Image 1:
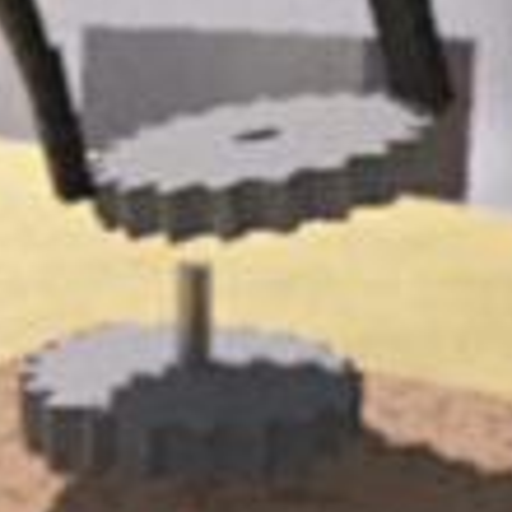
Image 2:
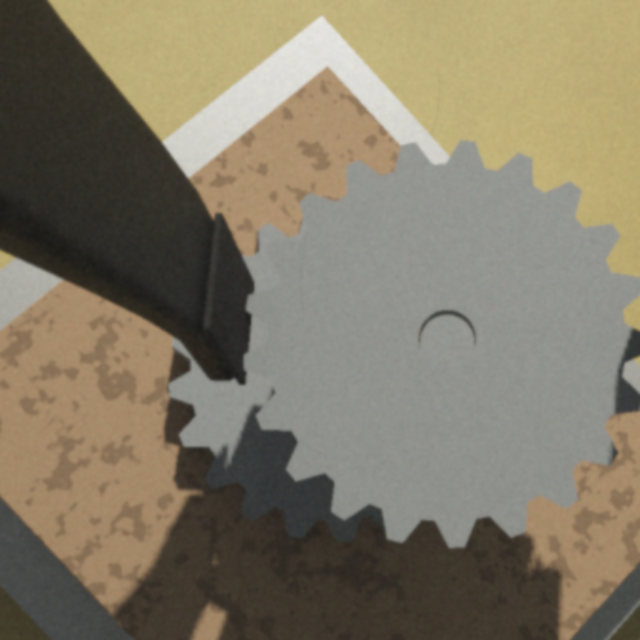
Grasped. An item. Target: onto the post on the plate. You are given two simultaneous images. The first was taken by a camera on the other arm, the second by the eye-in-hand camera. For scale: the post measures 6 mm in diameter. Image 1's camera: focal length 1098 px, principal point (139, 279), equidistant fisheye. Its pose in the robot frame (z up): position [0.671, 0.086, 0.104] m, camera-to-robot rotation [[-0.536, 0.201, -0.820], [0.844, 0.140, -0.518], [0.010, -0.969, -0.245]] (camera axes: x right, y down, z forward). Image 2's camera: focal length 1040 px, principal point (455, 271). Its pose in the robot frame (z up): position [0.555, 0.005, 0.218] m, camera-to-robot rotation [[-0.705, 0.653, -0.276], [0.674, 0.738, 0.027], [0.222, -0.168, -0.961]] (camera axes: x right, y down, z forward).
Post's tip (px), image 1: (195, 265)
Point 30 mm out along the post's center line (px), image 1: (199, 63)
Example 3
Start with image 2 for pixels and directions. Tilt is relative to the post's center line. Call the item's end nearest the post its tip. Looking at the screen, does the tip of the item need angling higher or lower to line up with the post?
Lower
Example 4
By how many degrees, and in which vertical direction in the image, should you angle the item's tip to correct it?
2° down
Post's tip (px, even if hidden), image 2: (353, 363)
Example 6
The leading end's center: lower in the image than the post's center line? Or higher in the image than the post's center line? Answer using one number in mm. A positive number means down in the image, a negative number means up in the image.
-2.2
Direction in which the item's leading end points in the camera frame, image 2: [-0.01, 0.13, 0.99]
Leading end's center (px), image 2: (447, 342)
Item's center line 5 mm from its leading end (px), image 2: (447, 339)
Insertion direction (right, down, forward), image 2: [-0.22, 0.17, 0.96]
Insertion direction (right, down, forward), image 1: [-0.01, 0.97, 0.25]
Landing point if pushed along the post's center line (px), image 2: (430, 350)
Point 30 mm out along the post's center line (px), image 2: (385, 342)
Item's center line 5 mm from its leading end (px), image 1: (260, 152)
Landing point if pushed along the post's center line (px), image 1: (262, 258)
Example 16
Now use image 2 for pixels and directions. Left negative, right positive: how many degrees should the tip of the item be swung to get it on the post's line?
-12°
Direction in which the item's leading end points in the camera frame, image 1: [0.19, 0.93, 0.33]
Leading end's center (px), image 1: (265, 184)
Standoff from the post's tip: 11.6 mm
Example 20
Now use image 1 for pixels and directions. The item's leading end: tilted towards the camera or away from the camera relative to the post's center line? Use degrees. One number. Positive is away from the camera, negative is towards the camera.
6
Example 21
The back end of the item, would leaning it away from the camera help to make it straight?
Yes
